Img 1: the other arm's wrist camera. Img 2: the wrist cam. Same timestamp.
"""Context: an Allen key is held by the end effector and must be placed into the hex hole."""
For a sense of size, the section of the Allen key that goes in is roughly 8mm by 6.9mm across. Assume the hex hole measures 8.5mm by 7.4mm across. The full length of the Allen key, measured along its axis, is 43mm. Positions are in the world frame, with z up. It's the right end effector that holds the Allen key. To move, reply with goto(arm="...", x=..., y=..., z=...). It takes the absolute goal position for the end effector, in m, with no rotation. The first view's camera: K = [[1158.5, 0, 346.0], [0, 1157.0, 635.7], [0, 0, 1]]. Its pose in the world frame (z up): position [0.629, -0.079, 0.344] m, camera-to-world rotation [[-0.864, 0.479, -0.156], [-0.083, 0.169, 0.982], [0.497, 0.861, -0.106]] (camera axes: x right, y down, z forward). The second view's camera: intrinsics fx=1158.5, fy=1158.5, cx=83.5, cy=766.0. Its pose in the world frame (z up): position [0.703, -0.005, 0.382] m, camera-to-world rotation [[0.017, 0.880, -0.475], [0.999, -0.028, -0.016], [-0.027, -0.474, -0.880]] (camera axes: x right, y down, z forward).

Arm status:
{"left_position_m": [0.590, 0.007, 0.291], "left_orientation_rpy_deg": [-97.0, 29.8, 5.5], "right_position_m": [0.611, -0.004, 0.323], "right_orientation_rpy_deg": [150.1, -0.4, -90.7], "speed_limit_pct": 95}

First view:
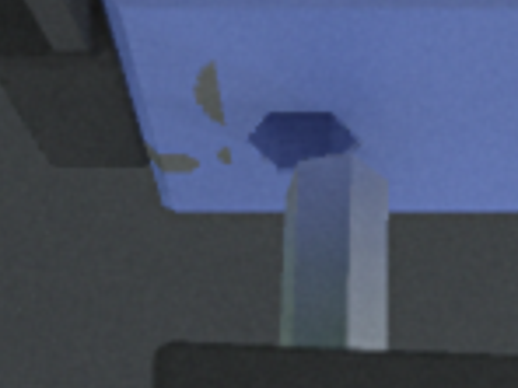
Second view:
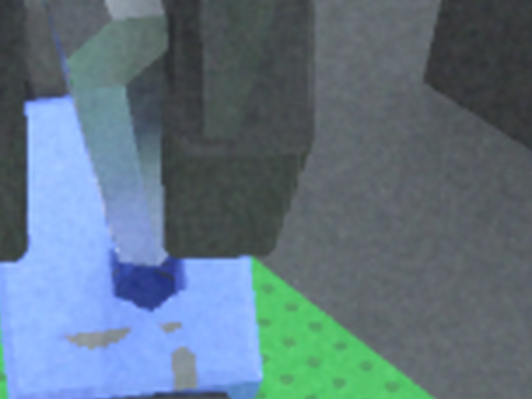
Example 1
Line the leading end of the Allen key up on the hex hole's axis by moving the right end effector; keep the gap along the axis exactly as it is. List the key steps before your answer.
Now at [0.611, -0.004, 0.323]
Move by [0.002, 0.000, -0.001]
x: 0.611 + 0.002 = 0.613
y: -0.004 + 0.000 = -0.004
z: 0.323 - 0.001 = 0.322
So: goto(arm="right", x=0.613, y=-0.004, z=0.322)
